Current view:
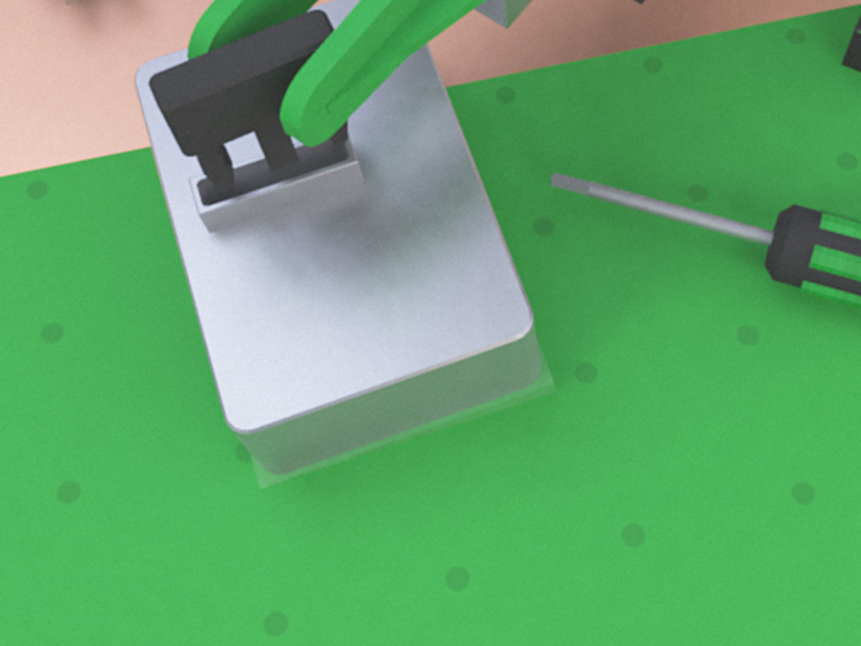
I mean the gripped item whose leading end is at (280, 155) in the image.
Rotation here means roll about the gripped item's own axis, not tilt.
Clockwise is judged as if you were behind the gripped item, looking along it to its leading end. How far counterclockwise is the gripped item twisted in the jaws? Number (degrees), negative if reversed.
-28
